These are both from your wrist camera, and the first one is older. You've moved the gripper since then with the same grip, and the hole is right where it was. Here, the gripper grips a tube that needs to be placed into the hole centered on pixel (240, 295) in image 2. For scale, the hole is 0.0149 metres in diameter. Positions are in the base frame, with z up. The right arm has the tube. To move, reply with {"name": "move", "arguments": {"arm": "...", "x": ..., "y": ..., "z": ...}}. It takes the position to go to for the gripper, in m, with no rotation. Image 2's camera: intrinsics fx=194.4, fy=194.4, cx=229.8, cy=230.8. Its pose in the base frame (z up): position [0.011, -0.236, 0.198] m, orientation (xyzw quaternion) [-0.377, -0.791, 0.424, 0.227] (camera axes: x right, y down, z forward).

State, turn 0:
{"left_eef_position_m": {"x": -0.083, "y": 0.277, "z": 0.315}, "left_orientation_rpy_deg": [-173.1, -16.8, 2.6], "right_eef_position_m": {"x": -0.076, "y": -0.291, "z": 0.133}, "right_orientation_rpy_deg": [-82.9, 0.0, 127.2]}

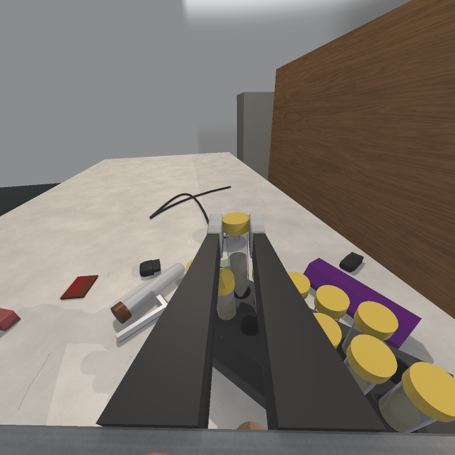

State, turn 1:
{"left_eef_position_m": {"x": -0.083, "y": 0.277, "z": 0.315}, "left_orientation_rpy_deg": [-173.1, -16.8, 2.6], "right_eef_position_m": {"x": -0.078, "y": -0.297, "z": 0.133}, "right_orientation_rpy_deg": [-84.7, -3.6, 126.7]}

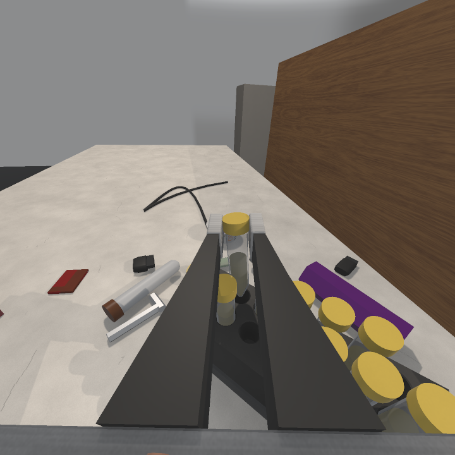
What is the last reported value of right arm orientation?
[-84.7, -3.6, 126.7]
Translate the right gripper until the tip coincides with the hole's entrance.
{"name": "move", "arguments": {"arm": "right", "x": -0.082, "y": -0.299, "z": 0.128}}
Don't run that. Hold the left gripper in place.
{"name": "move", "arguments": {"arm": "left", "x": -0.083, "y": 0.277, "z": 0.315}}
